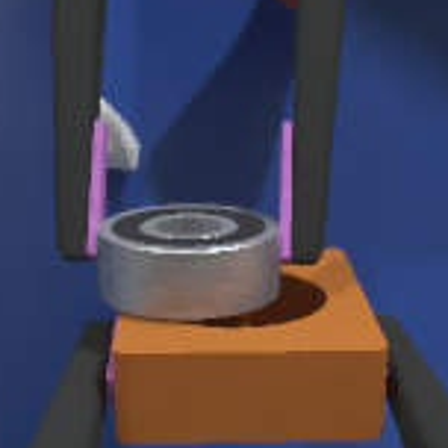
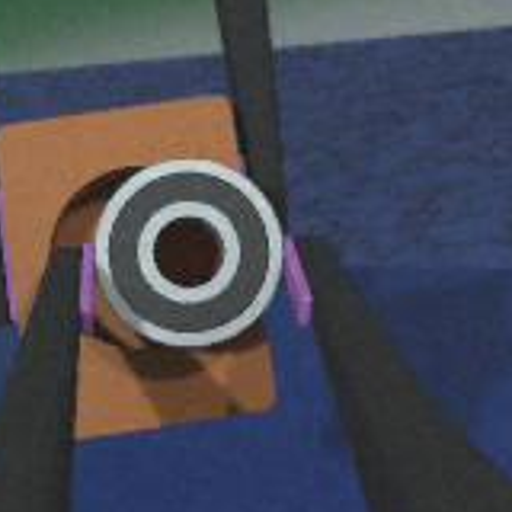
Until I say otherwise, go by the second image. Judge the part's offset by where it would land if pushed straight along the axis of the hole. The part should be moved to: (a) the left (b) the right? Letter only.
a
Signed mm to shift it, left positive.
8.4 mm
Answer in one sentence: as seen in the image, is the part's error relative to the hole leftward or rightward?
Its error is rightward.
